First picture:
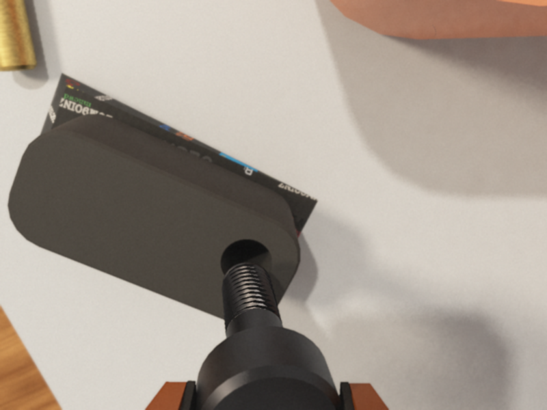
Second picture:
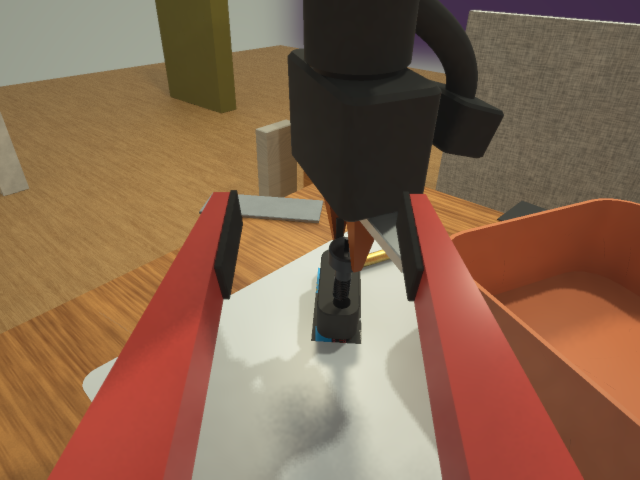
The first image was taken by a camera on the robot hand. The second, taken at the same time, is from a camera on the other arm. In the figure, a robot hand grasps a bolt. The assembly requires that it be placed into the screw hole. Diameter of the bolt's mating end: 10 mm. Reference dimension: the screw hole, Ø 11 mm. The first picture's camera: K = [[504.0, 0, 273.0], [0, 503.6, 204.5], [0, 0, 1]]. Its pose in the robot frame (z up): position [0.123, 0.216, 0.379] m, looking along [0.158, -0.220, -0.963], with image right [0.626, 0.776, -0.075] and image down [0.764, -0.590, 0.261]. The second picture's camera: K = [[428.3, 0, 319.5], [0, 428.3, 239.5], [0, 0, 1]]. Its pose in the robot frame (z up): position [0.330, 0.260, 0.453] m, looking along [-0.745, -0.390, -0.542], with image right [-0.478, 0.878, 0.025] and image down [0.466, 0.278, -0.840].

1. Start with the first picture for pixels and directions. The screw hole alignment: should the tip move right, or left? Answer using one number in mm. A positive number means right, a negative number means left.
0.0

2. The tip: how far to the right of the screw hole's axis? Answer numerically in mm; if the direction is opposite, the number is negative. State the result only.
0.0
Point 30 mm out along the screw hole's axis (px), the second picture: (344, 266)
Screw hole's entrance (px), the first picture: (246, 263)
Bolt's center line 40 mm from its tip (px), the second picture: (346, 248)
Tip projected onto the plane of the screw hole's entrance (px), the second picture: (340, 302)
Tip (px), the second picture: (340, 294)

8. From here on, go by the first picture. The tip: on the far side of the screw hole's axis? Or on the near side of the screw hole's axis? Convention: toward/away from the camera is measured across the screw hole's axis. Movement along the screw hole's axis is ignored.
Far side

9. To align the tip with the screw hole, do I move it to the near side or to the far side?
Near side
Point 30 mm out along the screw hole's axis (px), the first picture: (245, 345)
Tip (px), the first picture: (246, 283)
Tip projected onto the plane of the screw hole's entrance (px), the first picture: (246, 267)

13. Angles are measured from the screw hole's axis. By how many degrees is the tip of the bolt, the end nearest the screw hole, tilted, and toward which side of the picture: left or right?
5° to the left
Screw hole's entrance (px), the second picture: (341, 301)
